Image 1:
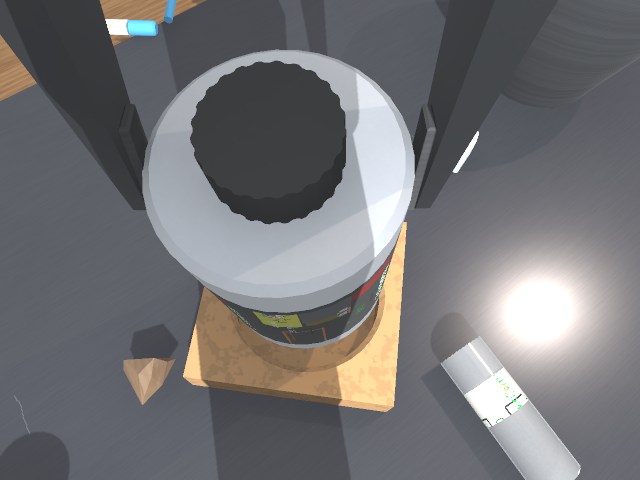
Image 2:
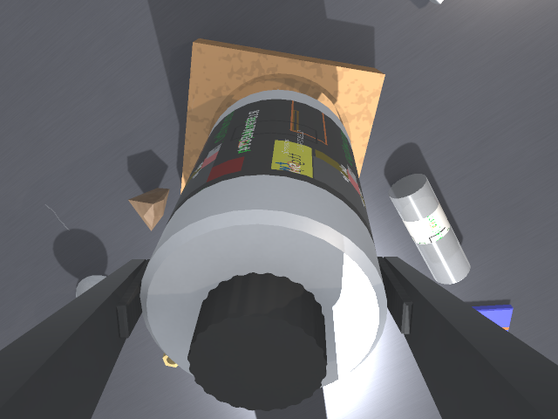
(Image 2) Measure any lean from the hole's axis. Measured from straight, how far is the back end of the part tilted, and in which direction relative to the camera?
5°, away from the camera

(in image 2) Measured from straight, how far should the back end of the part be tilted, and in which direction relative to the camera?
5°, toward the camera

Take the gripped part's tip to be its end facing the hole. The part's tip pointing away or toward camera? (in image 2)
toward

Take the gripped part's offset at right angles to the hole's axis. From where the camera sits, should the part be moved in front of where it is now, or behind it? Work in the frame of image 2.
behind

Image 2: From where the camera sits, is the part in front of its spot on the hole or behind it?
in front

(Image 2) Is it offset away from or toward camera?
Toward

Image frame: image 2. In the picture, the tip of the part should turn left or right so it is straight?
left

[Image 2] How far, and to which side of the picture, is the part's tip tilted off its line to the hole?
5° to the right

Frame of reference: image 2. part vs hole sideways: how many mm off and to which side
0.7 mm, left
